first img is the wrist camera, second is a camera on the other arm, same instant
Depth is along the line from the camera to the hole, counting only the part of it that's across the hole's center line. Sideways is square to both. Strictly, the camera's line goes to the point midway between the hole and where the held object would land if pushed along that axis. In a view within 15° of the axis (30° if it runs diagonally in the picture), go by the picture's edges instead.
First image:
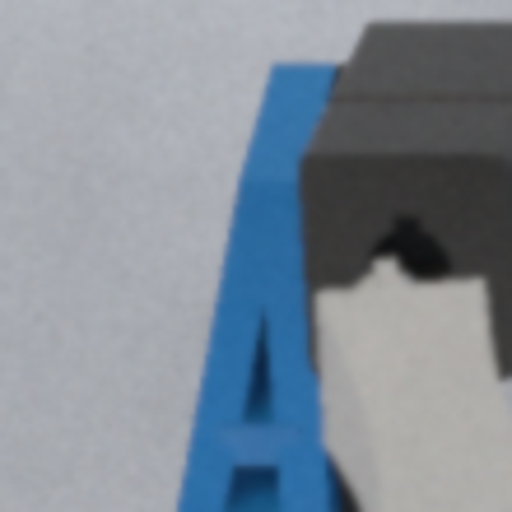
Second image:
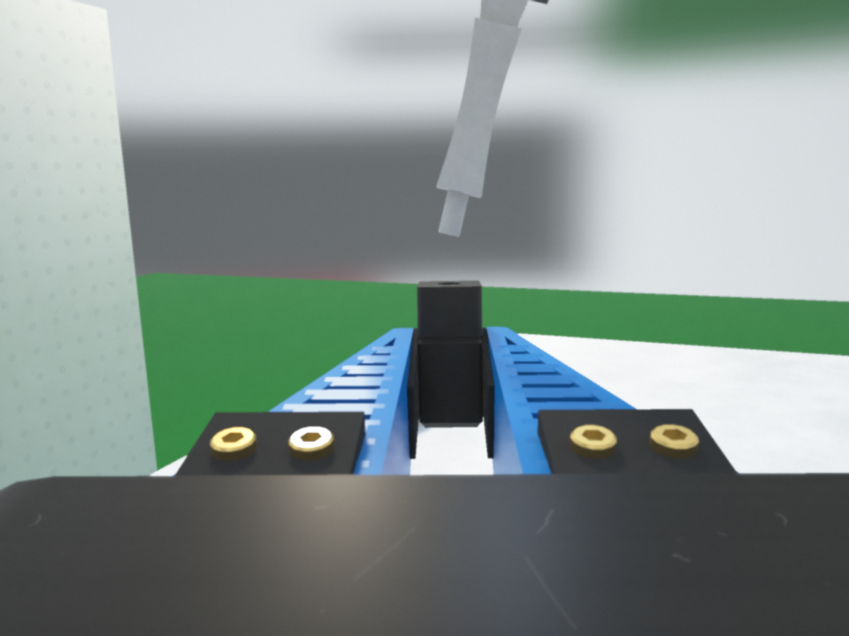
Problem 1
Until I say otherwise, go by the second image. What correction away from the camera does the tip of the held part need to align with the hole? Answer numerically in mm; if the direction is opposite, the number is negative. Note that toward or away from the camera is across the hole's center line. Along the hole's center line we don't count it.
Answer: -1.2
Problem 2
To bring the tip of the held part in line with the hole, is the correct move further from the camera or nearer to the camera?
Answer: Nearer
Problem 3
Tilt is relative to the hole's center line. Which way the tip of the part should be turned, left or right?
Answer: It should be turned to the right.
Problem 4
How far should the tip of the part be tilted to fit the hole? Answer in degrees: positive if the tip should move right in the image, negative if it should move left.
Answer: +14°
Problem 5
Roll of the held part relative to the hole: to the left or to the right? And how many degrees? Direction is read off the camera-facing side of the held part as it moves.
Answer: 0°
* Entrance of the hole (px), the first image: [409, 268]
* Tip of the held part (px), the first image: [386, 307]
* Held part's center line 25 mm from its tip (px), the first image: [445, 493]
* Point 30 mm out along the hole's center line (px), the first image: [327, 485]
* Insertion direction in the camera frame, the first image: [0.10, -0.46, 0.88]
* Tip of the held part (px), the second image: [448, 234]
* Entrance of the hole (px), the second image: [449, 283]
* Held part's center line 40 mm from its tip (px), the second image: [499, 17]
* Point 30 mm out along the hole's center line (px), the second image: [447, 119]
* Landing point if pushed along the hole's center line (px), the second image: [449, 283]
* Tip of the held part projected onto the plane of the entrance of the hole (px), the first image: [408, 247]
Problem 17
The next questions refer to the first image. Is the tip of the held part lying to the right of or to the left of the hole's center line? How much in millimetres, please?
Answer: Left, 0.4 mm
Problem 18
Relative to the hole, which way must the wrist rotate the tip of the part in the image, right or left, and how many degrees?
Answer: Right, 13 degrees
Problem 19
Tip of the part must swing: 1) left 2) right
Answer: 2
